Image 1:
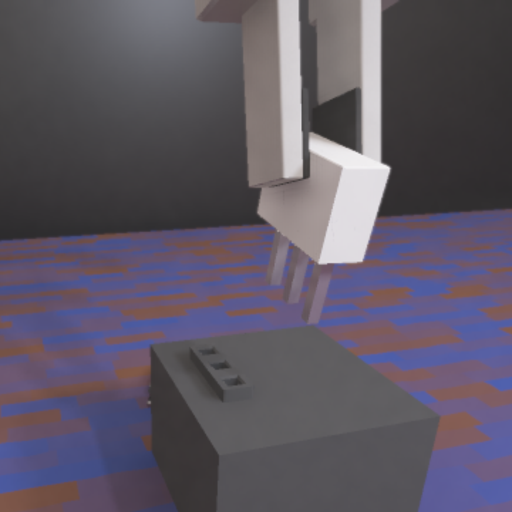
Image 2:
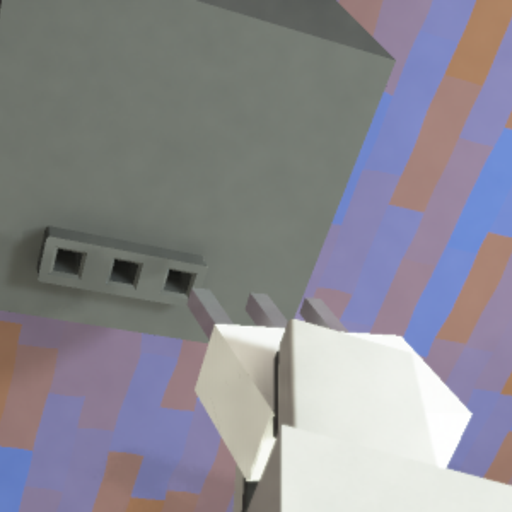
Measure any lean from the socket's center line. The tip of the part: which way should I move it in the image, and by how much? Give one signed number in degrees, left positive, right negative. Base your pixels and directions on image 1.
-6.3°

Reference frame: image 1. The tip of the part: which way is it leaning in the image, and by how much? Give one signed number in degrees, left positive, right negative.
6.3°

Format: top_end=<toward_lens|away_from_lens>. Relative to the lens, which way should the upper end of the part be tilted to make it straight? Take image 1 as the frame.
top_end=away_from_lens

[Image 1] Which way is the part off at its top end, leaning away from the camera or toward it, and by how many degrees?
Toward the camera, 7.4°

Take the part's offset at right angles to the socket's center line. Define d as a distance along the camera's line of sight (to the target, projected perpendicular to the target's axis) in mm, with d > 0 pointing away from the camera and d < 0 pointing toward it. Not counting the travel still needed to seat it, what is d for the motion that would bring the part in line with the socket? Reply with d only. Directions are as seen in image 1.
10.7

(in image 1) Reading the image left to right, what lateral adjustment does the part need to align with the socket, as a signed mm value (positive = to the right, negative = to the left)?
-21.1 mm

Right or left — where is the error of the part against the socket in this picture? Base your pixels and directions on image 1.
Right

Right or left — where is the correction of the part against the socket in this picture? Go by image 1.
Left
